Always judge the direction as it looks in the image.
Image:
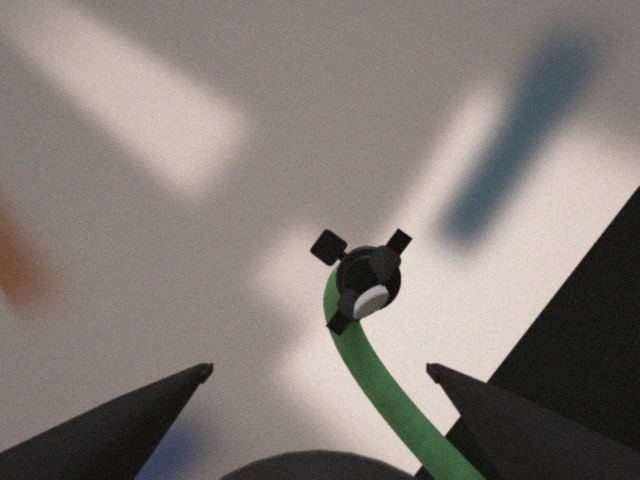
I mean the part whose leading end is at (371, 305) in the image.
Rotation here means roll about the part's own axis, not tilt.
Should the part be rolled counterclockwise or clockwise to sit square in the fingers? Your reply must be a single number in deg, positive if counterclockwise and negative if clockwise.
18

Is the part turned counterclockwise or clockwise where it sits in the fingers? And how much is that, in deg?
Clockwise, 18 deg
